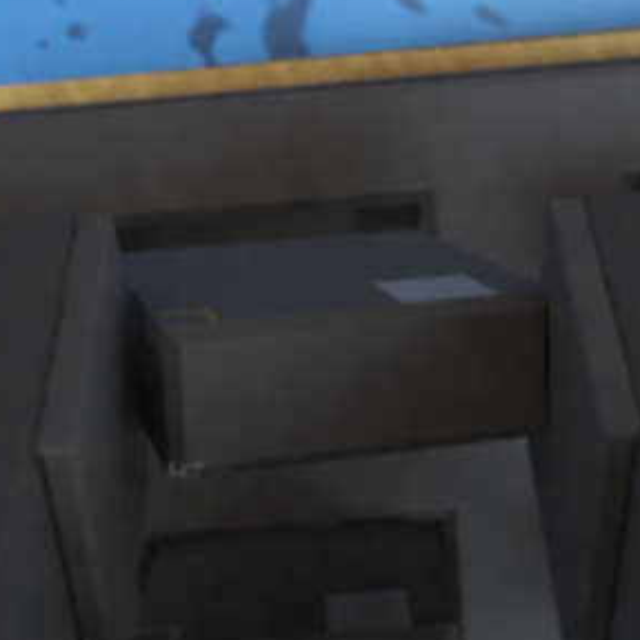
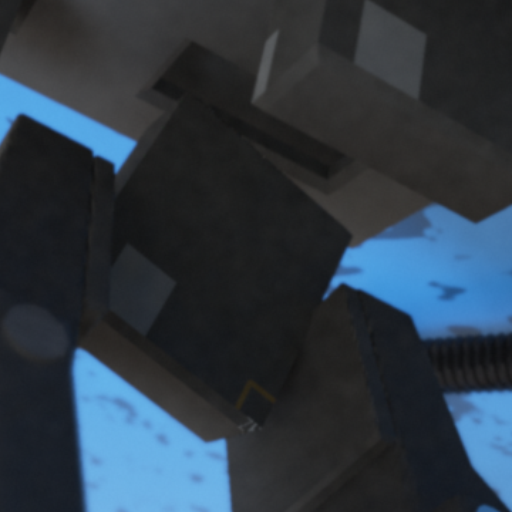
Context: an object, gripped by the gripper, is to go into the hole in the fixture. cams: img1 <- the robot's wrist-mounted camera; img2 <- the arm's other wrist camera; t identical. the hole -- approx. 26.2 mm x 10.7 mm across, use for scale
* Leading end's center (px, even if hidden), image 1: x=266, y=299
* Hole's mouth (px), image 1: x=271, y=279
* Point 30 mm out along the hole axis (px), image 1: x=256, y=376
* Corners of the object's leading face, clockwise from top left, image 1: x=118, y=263, x=403, y=239, x=406, y=332, x=125, y=360
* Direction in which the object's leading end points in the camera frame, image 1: [-0.26, -0.20, 0.95]
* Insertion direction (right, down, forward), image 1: [-0.01, -0.24, 0.97]
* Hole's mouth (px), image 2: x=263, y=123
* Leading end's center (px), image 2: x=252, y=176
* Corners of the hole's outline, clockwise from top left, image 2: x=190, y=48, x=379, y=151, x=326, y=188, x=148, y=96
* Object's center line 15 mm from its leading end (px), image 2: x=197, y=270
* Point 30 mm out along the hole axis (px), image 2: x=213, y=348
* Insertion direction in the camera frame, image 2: [0.22, -0.86, 0.45]
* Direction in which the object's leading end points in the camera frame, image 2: [0.44, -0.74, 0.51]
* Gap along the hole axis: 7.6 mm
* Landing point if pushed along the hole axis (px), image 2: x=263, y=124
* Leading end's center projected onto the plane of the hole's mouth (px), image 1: x=270, y=279
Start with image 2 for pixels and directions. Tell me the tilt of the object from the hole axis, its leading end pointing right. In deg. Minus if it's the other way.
14
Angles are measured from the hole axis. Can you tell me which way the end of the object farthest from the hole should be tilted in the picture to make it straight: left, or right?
Right
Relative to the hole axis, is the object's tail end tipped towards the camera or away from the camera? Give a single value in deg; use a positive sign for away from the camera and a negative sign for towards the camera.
-6
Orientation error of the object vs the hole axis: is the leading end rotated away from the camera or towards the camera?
Away
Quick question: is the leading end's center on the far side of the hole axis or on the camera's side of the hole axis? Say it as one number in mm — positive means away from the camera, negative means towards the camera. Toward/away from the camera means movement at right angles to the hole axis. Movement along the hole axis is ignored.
0.1
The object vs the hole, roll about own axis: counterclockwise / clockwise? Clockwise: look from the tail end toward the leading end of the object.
Clockwise
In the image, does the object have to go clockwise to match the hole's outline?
No.
